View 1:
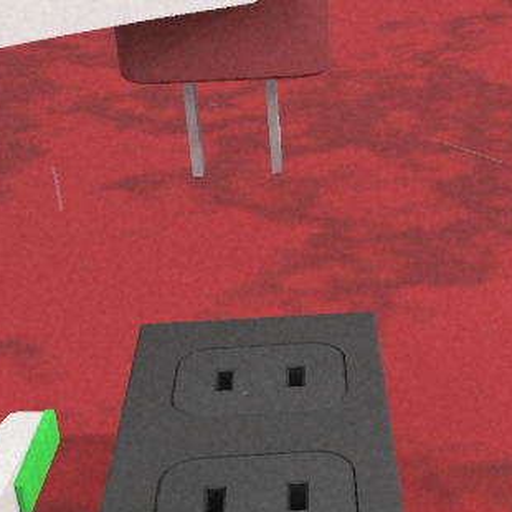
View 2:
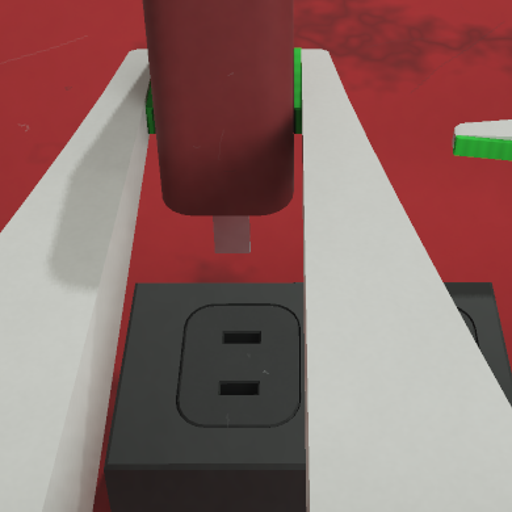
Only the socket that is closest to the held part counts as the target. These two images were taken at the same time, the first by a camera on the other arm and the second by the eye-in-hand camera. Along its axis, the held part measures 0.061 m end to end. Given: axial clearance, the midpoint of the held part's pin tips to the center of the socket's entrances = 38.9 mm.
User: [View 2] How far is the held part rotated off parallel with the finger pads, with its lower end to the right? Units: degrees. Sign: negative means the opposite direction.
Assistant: 0

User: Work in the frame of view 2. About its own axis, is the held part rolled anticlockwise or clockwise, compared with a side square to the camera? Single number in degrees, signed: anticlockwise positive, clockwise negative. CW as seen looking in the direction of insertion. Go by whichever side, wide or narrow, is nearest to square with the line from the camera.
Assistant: -5

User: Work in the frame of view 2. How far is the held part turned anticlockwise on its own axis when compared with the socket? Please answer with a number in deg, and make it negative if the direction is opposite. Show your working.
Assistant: Across its lower end, its midline runs from (217, 226) to (251, 226)
Matched to the socket, that would run from (217, 226) to (251, 226)
So it's rolled about 0°
Answer: 0

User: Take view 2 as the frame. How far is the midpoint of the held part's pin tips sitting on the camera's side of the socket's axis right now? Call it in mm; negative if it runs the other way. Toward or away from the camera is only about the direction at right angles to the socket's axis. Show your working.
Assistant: View 2: lower end at (234, 226), socket at (240, 361)
View 1: lower end at (238, 170), socket at (260, 377)
Let g be the gap along the axis, d the offset away from view 2's camera, and s the offset to the right in view 2
s ≈ 0.1 mm
In view 2 it looks 23.8 mm out along the axis: 0.62 g + 0.78 d = 23.8
In view 1 it looks 33.9 mm out along the axis: 0.87 g + 0.01 d - 0.49 s = 33.9
Solving: g = 39.0 mm, d = -0.5 mm
Answer: 0.5
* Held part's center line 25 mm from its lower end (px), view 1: (223, 13)
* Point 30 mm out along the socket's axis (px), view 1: (245, 221)
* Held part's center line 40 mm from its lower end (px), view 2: (226, 47)
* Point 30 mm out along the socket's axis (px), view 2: (235, 259)
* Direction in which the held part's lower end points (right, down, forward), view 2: [0.00, 0.83, 0.56]
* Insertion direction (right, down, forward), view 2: [0.00, 0.83, 0.56]
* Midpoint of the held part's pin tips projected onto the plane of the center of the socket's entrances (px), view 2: (240, 363)
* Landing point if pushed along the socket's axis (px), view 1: (257, 377)
